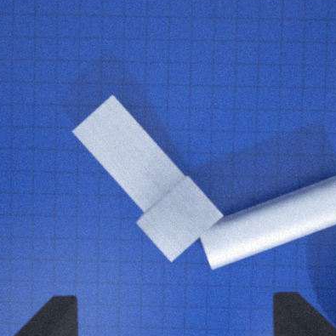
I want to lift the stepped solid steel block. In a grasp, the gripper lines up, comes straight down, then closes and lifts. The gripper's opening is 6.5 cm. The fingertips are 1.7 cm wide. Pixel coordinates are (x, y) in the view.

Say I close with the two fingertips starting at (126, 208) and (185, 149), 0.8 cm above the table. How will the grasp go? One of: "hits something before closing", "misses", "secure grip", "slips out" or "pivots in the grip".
secure grip
